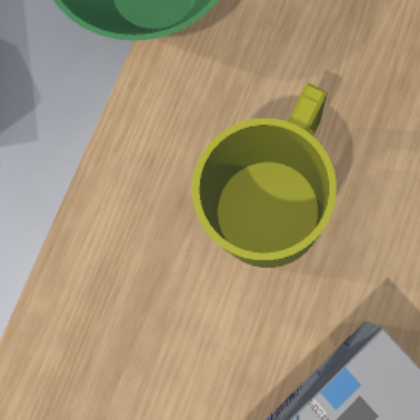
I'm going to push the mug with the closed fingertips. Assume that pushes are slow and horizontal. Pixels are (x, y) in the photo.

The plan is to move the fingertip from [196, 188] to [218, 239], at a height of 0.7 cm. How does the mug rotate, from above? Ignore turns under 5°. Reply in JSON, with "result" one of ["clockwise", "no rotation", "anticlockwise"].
{"result": "anticlockwise"}
